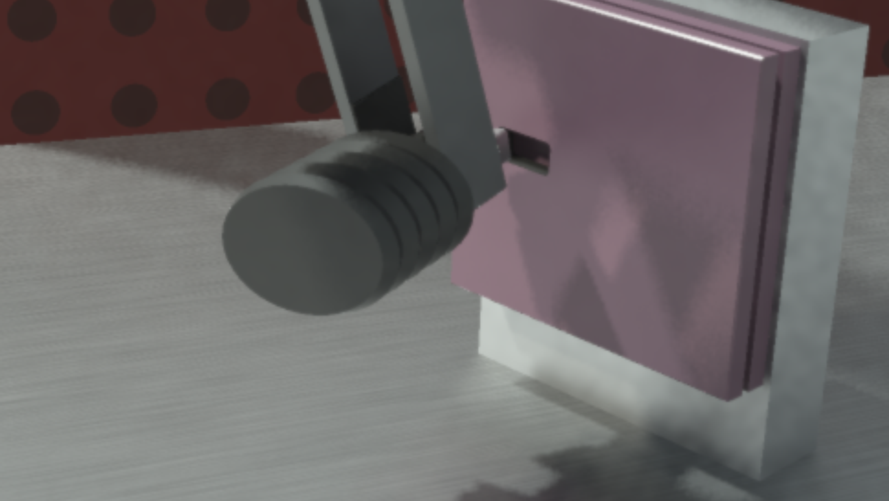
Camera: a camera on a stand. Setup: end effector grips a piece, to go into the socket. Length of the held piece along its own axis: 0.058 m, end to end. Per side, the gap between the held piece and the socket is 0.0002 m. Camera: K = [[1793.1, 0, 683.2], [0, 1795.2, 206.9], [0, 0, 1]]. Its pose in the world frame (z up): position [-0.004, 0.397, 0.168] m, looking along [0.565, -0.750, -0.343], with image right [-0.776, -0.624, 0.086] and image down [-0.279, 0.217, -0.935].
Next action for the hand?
Swing the piece's back end 10° up in the image and 11° away from the camera, pivoting on its leading end. Twist it 12° clockwise, as seen from its back end. Move the piece 4 mm down in the image and 3 mm towards the camera. Then guide it straight in.
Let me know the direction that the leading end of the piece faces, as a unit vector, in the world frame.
[0.24, -0.97, 0.07]
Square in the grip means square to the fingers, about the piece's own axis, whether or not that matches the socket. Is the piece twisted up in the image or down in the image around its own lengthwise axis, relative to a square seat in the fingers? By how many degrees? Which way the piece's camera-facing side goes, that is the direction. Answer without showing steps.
11° up
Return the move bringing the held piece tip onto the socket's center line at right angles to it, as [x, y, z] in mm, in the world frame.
[-3.9, 0.0, -2.1]
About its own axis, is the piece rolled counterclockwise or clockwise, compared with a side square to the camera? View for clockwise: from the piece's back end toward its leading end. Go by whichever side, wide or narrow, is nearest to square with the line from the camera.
clockwise
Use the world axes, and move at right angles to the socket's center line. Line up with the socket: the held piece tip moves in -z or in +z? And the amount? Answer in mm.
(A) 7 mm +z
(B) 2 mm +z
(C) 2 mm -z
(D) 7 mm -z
C
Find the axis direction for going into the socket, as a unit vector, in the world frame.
[0.00, -1.00, 0.00]
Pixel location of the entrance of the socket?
[523, 151]
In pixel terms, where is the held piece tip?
[480, 143]
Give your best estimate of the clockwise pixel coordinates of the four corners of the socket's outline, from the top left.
[497, 125], [550, 143], [548, 177], [496, 158]
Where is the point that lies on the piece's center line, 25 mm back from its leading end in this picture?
[408, 186]
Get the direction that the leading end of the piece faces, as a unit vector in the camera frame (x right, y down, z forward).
[0.42, -0.34, 0.84]
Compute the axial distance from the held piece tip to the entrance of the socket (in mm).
8
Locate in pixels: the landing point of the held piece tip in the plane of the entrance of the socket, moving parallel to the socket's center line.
[509, 135]
